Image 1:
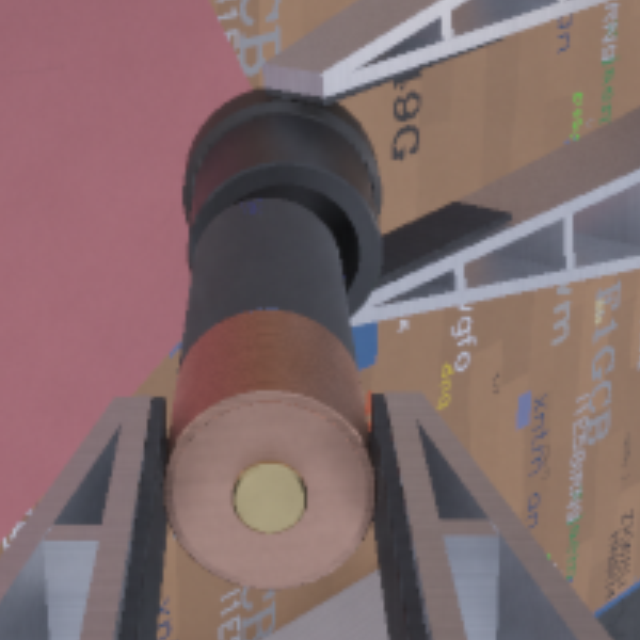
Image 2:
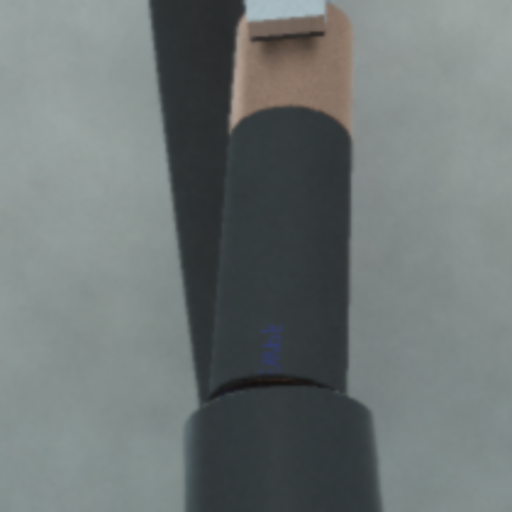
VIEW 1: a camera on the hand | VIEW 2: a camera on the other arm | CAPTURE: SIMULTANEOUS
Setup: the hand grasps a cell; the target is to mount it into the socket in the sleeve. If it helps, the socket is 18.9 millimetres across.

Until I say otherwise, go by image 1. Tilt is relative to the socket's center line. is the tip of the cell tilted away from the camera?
yes

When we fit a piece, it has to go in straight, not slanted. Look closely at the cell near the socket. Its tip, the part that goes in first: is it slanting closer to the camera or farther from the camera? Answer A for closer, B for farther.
B

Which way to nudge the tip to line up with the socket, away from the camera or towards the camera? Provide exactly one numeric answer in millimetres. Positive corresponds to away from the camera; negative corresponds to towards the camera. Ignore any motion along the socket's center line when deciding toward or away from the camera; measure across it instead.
-0.1

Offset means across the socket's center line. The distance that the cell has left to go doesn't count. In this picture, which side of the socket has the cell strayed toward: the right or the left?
It has strayed toward the left.
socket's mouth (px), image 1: x=285, y=254
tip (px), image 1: x=266, y=268
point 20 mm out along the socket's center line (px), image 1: x=288, y=320
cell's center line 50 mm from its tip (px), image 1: x=268, y=425
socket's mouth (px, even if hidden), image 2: x=278, y=427
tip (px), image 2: x=277, y=407
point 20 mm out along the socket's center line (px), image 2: x=271, y=294
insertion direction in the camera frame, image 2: [0.04, 0.87, -0.49]
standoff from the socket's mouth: 3.9 mm
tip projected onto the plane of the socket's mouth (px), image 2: x=279, y=434
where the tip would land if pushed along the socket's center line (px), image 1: x=266, y=256

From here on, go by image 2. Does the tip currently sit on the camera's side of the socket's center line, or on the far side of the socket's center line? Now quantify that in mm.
far side, 2.4 mm

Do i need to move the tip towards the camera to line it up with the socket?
yes
